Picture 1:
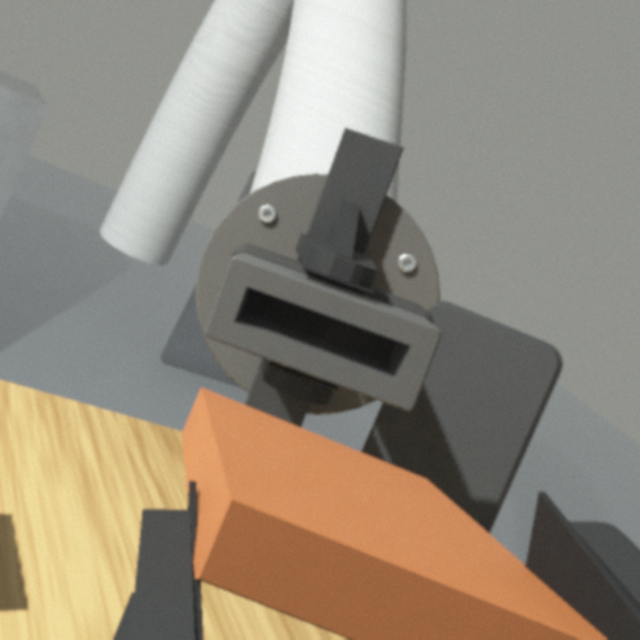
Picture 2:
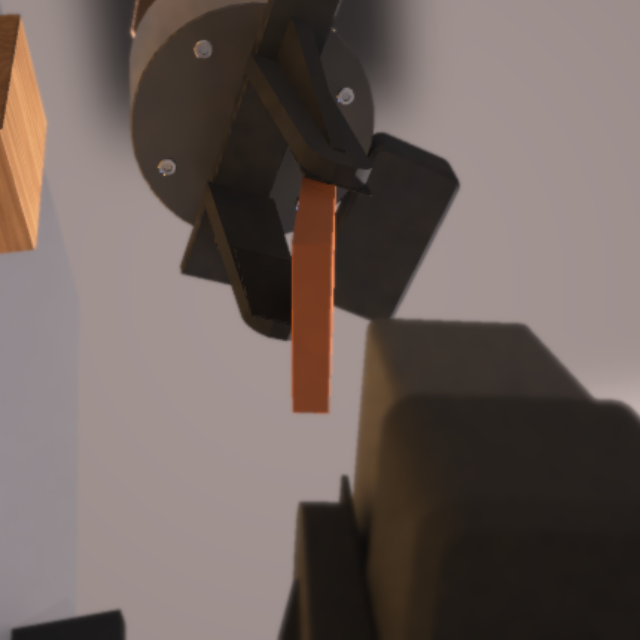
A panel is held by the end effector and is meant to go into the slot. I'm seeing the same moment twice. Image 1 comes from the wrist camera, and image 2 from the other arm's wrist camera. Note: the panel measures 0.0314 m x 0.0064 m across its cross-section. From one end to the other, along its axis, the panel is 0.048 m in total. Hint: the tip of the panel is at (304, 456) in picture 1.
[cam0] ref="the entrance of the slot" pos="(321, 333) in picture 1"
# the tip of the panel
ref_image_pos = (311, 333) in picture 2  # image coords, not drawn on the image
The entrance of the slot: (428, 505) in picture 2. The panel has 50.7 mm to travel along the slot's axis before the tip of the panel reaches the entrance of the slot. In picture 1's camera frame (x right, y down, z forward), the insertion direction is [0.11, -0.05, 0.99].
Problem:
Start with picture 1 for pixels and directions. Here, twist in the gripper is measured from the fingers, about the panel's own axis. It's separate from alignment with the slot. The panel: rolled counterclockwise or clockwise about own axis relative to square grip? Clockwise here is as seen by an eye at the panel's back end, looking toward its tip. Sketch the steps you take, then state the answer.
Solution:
Across its tip, its midline runs from (295, 479) to (314, 433)
Square in the fingers, that would run from (303, 481) to (305, 431)
So it's rolled about 20° clockwise
Final answer: clockwise
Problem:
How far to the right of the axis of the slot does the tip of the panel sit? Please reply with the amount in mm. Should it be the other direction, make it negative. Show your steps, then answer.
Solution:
Tip at (304, 456), slot at (321, 333)
Gap along the axis ≈ 50.7 mm
Pushed straight in, it lands at (305, 382)
Its miss has a component of 15.9 px left
Scale that way ≈ 5.41 px/mm
Offset = 15.9 / 5.41 = 2.9 mm
Final answer: -2.9
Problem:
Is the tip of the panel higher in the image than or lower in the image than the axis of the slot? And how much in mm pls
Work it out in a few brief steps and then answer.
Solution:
Tip at (304, 456), slot at (321, 333)
Gap along the axis ≈ 50.7 mm
Pushed straight in, it lands at (305, 382)
Its miss has a component of 48.8 px toward the bottom of the picture
Scale that way ≈ 5.34 px/mm
Offset = 48.8 / 5.34 = 9.1 mm
Final answer: 9.1 mm lower
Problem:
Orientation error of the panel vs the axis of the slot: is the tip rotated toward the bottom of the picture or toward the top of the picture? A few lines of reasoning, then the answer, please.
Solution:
Tip at (304, 456)
30 mm back along its center line: (358, 534)
If it were straight, that would be at (304, 544)
The difference has a component of 10.5 px toward the top of the picture
At about 10.62 px/mm, that's 10.5 / 10.62 = 1.0 mm
Its back end leans asin(1.0 / 30) = 2° that way, so its tip points toward the bottom of the picture
Final answer: down
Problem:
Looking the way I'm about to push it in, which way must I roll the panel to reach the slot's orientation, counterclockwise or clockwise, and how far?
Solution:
Counterclockwise, 3°.
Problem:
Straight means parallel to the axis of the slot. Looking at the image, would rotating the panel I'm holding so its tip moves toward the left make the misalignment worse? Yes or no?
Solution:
Yes
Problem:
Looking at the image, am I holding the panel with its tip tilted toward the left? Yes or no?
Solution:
Yes
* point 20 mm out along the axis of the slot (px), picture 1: (323, 349)
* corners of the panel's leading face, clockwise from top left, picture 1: (201, 386), (426, 478), (406, 524), (181, 433)
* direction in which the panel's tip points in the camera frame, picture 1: [-0.05, -0.01, 1.00]
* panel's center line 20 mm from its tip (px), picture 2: (315, 282)
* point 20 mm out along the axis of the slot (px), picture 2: (398, 420)
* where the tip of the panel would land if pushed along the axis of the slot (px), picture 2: (337, 501)
